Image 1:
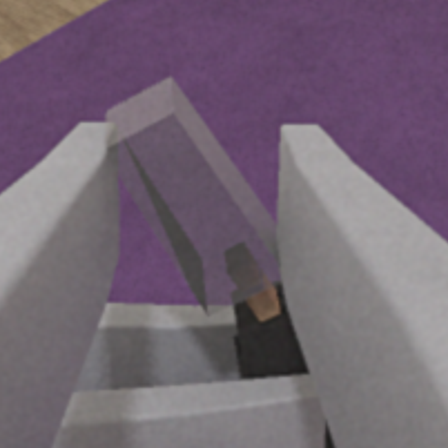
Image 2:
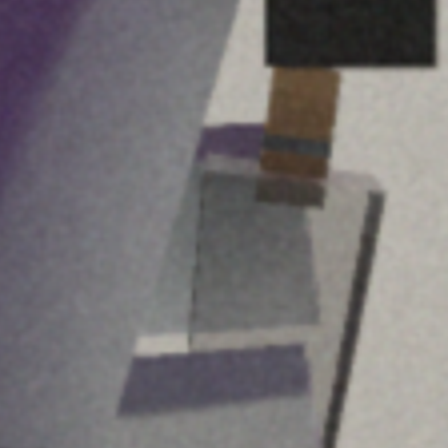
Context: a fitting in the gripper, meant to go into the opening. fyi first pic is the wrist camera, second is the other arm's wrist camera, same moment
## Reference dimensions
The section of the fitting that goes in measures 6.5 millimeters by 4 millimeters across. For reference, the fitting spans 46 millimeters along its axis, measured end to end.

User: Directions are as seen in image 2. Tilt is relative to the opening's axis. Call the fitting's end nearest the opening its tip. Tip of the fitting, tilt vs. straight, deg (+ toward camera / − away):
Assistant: -18°
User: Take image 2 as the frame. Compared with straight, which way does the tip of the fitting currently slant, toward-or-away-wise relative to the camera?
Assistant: Away from the camera
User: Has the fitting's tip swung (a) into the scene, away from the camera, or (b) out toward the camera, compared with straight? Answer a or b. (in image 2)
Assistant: a
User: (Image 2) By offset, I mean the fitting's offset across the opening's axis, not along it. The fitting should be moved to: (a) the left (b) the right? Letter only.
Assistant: b
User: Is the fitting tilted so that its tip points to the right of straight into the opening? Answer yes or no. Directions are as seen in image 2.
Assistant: yes
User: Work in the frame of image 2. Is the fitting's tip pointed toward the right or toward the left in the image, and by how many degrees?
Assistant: Toward the right, 7°
